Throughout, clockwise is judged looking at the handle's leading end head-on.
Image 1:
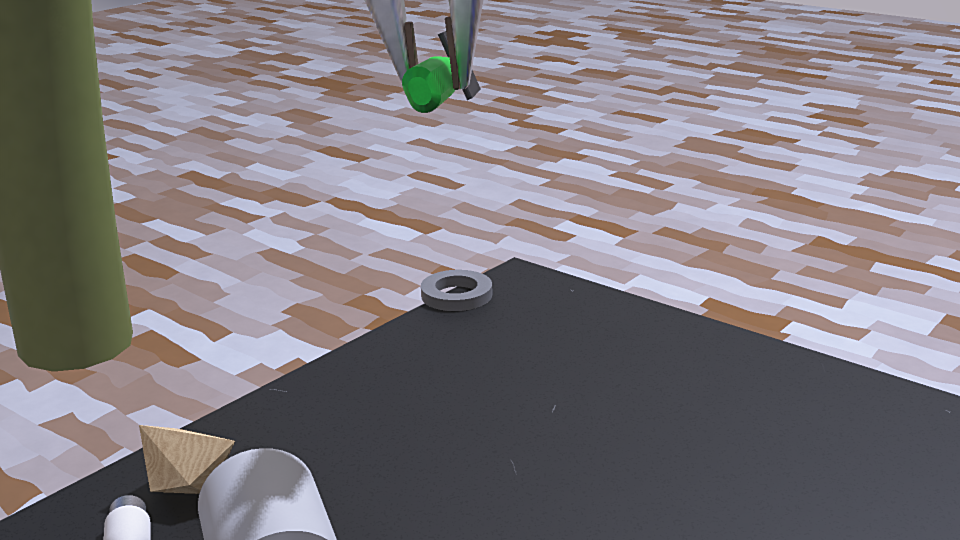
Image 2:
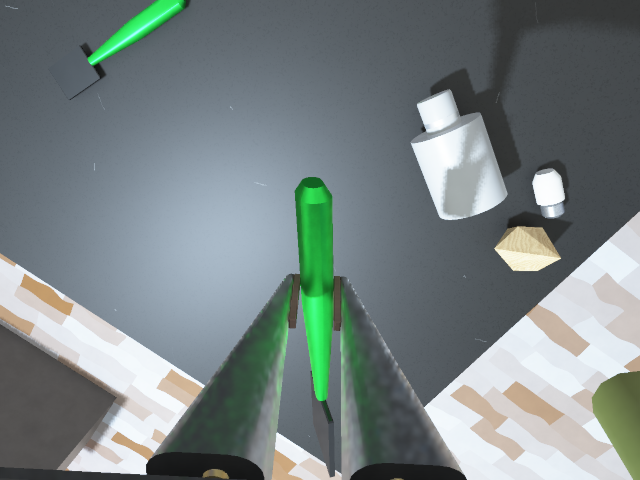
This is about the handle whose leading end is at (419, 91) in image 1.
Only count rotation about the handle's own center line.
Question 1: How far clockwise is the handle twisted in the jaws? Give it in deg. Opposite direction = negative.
-17.2
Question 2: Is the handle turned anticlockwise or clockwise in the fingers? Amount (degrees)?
17.2° anticlockwise
